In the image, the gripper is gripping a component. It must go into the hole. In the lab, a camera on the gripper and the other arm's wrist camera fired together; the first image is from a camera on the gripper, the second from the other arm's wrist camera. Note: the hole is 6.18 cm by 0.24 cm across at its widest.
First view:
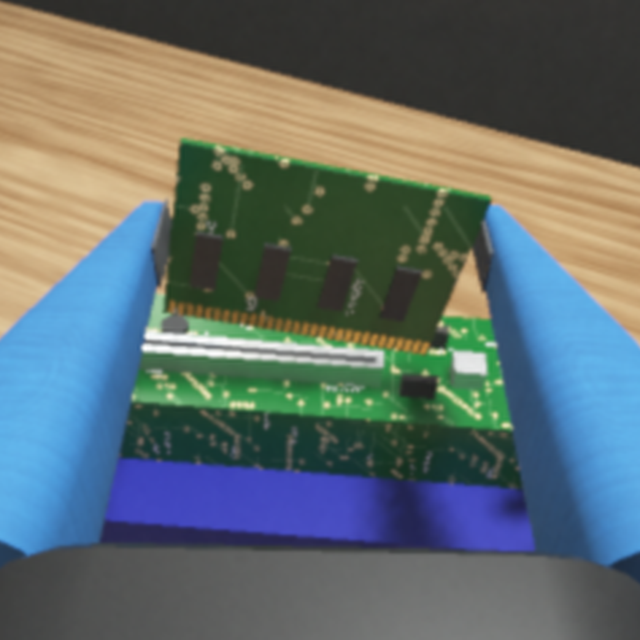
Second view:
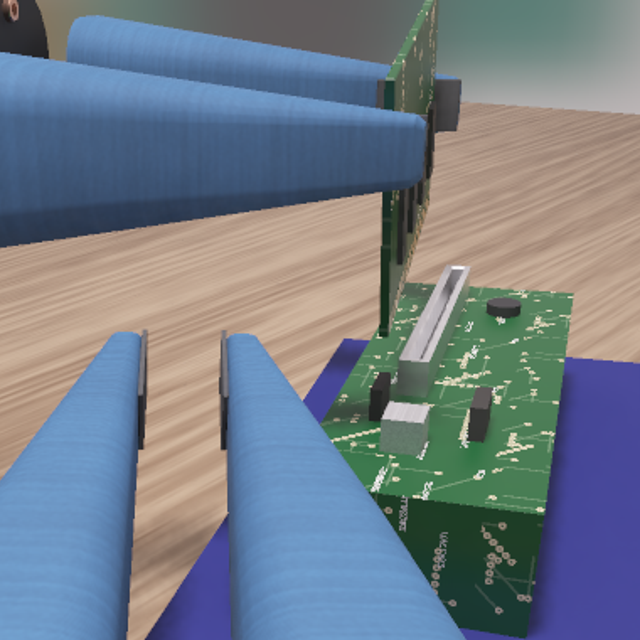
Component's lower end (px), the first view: (297, 332)
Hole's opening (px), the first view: (250, 349)
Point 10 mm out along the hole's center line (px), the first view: (249, 318)
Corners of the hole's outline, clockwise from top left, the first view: (126, 336), (375, 355), (375, 362), (124, 343)
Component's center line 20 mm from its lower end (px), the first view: (314, 265)
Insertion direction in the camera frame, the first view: [-0.05, 0.74, 0.67]
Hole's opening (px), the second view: (439, 307)
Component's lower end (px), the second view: (406, 264)
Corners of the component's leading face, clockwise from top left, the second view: (421, 207), (428, 207), (389, 335), (379, 334)
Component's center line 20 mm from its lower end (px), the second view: (410, 165)
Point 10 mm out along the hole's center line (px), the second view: (442, 260)
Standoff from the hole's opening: 12.0 mm
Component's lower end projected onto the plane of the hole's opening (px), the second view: (402, 322)
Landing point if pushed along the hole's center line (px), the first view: (295, 369)
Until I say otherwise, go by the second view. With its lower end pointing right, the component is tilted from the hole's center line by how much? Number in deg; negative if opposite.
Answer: 1
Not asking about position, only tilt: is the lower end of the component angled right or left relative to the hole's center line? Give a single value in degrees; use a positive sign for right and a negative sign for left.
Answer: 1
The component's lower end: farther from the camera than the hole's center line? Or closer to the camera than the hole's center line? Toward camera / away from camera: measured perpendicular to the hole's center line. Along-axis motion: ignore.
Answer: Closer
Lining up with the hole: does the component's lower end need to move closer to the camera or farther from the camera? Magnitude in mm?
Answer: 10.7 mm farther
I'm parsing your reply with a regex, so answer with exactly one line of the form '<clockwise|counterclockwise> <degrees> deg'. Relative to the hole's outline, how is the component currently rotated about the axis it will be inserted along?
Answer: counterclockwise 2 deg
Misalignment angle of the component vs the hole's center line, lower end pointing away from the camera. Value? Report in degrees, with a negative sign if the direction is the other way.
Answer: 9
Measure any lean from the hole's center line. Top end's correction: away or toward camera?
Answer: away
